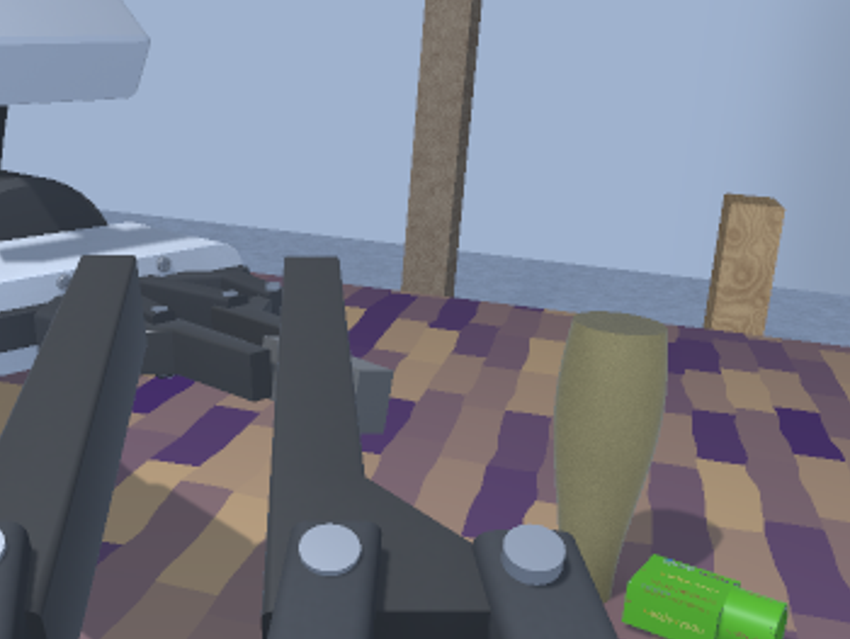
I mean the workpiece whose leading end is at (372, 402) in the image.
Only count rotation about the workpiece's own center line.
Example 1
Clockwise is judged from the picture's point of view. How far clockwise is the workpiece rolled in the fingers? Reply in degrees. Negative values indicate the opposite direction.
14
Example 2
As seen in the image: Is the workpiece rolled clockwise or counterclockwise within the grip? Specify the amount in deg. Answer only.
Clockwise, 14°
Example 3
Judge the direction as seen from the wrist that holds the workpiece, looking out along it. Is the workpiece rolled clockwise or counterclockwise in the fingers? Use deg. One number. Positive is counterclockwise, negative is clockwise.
14
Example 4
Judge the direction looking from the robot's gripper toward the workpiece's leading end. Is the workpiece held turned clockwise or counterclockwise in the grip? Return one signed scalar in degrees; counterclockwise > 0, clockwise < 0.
14
